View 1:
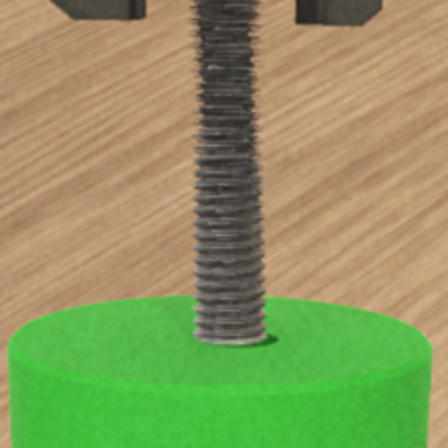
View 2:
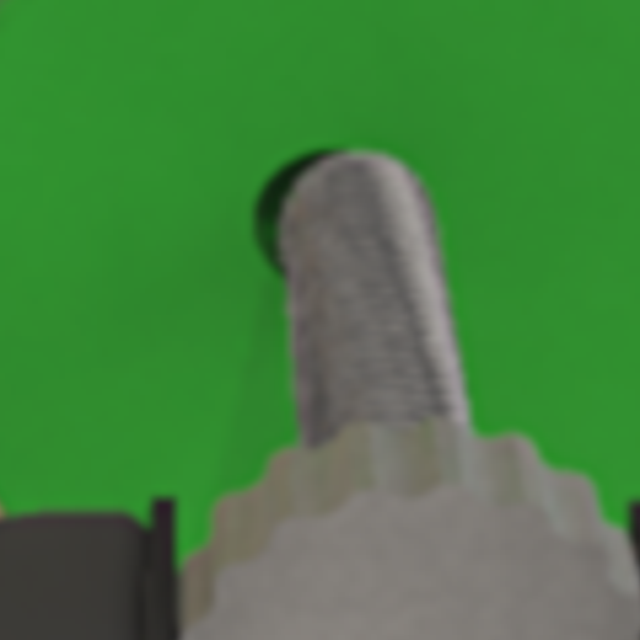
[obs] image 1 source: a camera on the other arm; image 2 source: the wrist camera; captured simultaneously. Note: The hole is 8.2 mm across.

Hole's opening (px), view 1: x=240, y=338
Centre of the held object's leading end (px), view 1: x=230, y=338
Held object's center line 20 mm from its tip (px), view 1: x=227, y=150
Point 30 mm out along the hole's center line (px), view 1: x=242, y=56
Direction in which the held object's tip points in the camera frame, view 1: [0.02, 0.96, 0.27]
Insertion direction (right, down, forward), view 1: [0.01, 0.96, 0.28]
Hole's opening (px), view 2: x=331, y=221
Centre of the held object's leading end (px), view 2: x=357, y=217
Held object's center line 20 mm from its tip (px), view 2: x=380, y=399
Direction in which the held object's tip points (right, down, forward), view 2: [-0.02, -0.45, 0.89]
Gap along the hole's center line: 0.2 mm
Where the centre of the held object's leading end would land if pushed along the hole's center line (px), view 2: x=357, y=216
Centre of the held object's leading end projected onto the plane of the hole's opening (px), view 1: x=230, y=340
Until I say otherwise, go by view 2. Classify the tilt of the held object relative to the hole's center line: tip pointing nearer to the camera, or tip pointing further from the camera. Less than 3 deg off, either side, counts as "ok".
ok
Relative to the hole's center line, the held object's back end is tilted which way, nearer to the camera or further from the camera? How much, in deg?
0.9 deg further
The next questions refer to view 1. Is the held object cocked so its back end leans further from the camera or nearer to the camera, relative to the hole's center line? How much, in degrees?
0.4 deg further
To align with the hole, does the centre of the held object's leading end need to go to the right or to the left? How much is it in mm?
1.1 mm right
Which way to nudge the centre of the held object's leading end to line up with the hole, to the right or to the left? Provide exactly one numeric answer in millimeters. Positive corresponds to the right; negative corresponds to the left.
1.1
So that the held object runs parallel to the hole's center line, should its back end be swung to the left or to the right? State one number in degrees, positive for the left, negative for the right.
-1.1
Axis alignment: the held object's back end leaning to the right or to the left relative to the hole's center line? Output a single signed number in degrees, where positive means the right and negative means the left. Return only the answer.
-1.1
